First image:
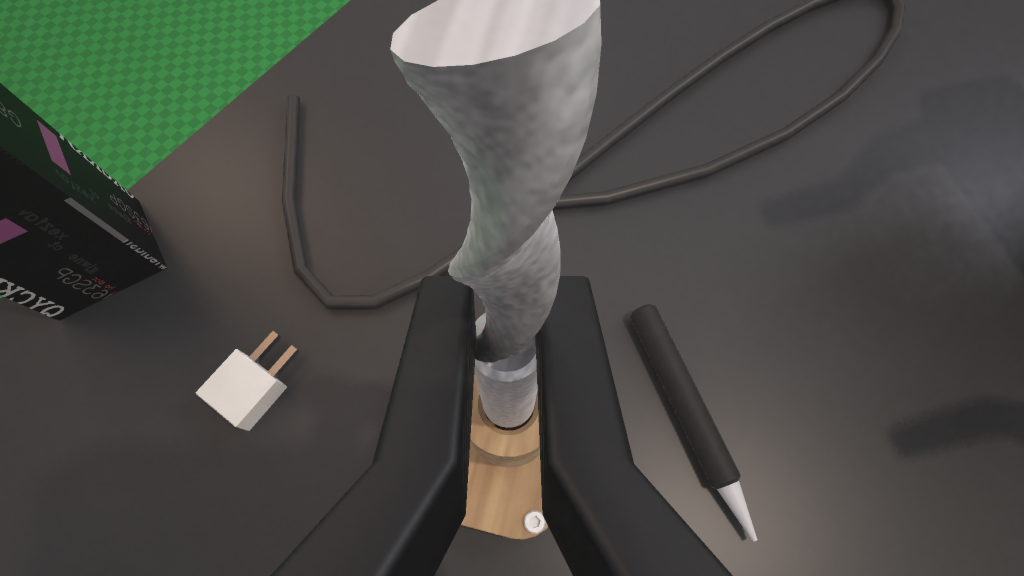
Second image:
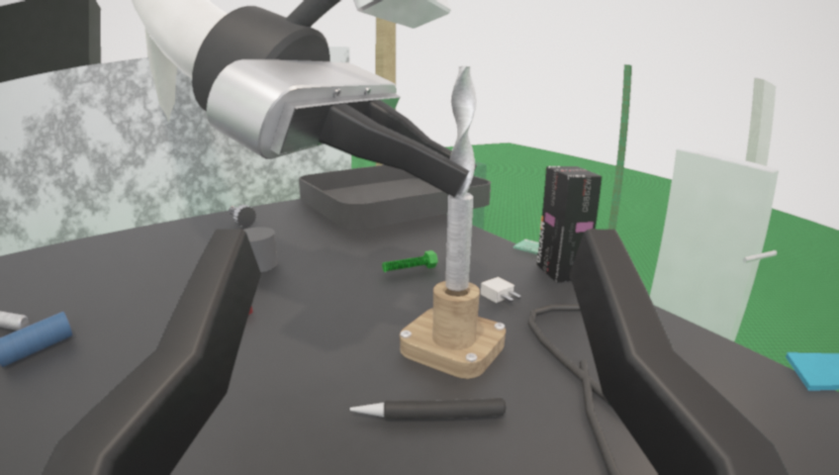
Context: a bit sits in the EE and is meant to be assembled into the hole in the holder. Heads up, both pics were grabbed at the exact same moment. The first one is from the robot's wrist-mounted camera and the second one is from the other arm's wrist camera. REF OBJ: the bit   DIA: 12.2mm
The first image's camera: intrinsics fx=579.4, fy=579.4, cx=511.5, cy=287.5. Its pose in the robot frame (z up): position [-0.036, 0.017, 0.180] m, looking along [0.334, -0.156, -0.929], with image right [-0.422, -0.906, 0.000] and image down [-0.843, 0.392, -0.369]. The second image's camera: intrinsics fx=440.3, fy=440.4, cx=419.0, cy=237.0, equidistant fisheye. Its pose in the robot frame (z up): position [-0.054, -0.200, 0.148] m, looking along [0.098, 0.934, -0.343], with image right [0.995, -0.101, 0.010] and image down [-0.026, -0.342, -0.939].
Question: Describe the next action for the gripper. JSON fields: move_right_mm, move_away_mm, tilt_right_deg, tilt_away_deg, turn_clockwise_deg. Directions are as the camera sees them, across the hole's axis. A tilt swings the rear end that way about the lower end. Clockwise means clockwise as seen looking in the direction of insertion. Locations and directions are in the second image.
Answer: {"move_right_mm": 0.0, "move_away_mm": -0.1, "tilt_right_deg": 0, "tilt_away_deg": 0, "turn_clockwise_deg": 0}
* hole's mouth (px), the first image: x=508, y=403
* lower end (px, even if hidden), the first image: x=508, y=401
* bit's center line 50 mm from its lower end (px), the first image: x=506, y=342
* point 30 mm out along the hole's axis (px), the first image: x=508, y=374
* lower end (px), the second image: x=456, y=287
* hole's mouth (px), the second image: x=456, y=290
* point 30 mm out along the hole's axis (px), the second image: x=459, y=237
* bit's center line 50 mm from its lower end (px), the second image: x=460, y=195
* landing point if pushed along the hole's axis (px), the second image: x=456, y=290
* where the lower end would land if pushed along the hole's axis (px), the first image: x=508, y=403

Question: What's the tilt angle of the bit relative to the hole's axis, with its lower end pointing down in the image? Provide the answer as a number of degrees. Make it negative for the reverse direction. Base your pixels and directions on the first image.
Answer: 0
